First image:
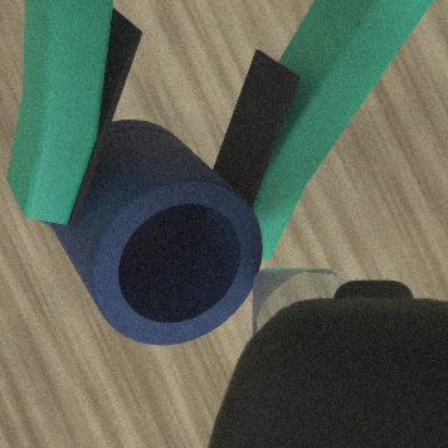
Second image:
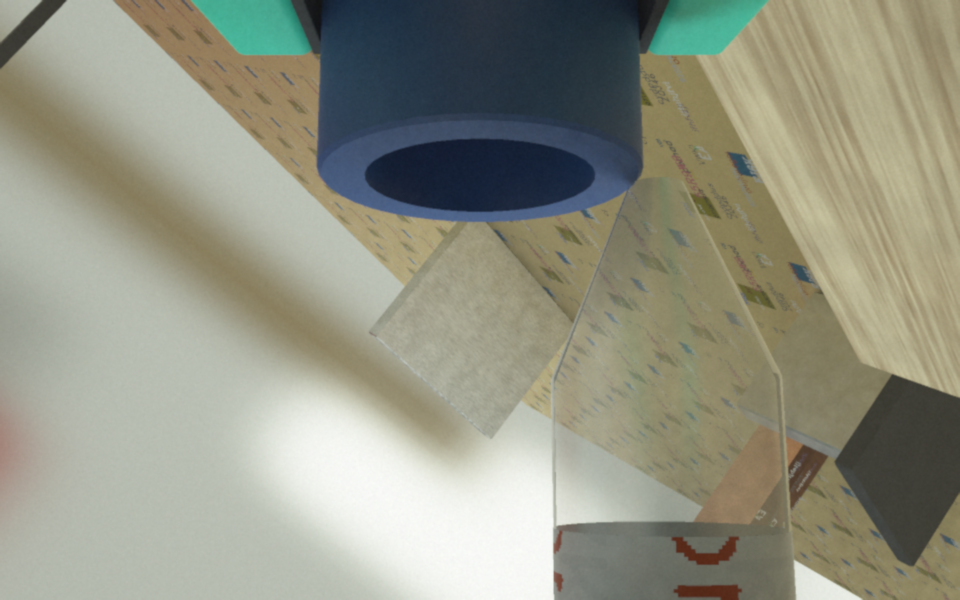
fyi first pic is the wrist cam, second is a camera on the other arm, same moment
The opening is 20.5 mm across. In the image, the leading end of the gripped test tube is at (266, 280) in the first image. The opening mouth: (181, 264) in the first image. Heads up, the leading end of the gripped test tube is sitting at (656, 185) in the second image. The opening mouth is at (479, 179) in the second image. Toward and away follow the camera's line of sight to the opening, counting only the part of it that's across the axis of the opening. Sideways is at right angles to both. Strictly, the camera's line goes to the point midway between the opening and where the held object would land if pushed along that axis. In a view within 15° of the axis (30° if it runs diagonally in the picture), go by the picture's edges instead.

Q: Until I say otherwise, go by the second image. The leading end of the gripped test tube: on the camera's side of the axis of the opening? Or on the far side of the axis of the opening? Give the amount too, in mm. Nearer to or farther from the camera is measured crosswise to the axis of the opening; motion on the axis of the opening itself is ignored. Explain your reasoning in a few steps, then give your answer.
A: The second image: leading end at (656, 185), opening at (479, 179)
The first image: leading end at (266, 280), opening at (181, 264)
Let g be the gap along the axis, d the offset away from the second image's camera, and s the offset to the right in the second image
s ≈ 15.7 mm
In the second image it looks 0.5 mm out along the axis: 0.95 g + 0.31 d - 0.03 s = 0.5
In the first image it looks 9.1 mm across the axis (right is positive): -0.74 d + 0.67 s = 9.1
Solving: g = 0.4 mm, d = 1.9 mm
Final answer: far side, 1.9 mm
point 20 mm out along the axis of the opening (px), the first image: (225, 319)
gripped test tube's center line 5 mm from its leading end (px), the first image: (278, 293)
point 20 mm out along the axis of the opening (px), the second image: (479, 404)
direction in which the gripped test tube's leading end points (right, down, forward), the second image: [0.00, -0.98, 0.18]
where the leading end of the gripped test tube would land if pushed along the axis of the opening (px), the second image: (655, 181)
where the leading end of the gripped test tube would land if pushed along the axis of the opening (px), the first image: (265, 279)
